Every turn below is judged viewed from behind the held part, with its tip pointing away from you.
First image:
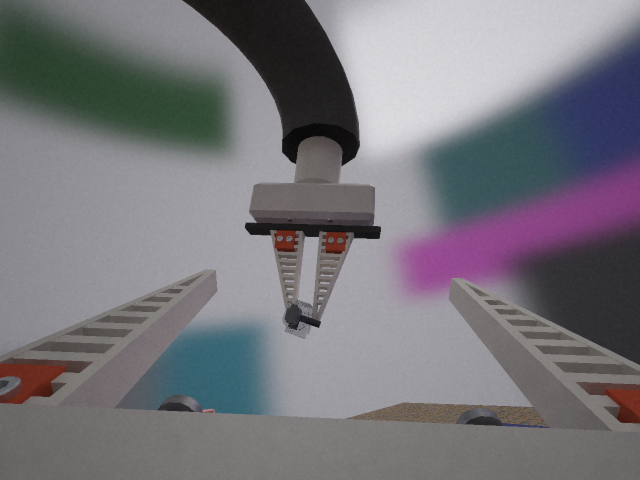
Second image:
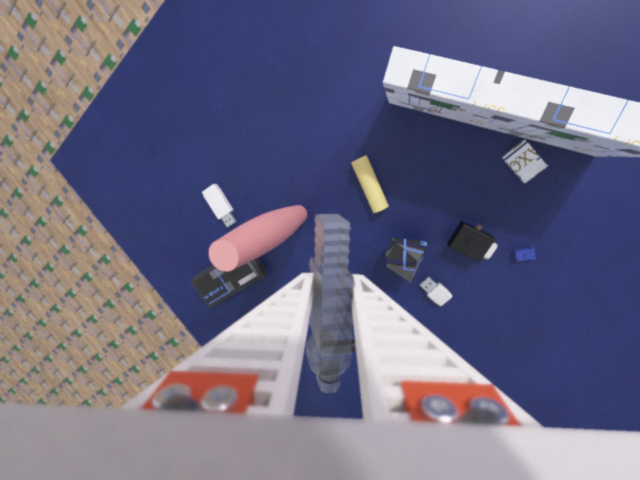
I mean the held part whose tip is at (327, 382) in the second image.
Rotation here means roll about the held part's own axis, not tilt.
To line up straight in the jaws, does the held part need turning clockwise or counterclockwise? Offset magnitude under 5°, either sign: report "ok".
clockwise

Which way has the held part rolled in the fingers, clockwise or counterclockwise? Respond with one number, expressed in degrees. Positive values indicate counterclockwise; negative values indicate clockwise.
14

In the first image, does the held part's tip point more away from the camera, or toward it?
toward
